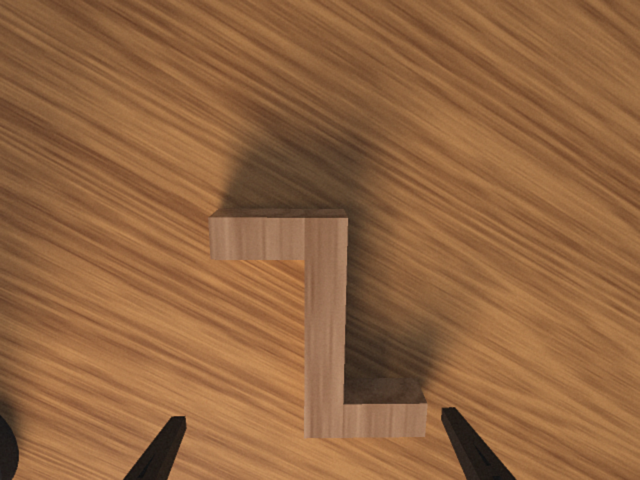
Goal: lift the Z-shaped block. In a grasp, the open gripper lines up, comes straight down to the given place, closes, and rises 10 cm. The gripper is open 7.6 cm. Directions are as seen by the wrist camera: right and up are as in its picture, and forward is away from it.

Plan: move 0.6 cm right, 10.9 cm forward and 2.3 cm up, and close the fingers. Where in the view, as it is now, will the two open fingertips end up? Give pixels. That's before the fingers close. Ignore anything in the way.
[258, 295] and [396, 292]

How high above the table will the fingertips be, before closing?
2.6 cm

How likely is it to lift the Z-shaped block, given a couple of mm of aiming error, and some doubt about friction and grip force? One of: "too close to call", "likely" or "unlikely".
too close to call

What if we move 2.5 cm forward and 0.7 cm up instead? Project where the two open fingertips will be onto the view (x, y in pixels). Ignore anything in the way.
[207, 372] and [421, 366]
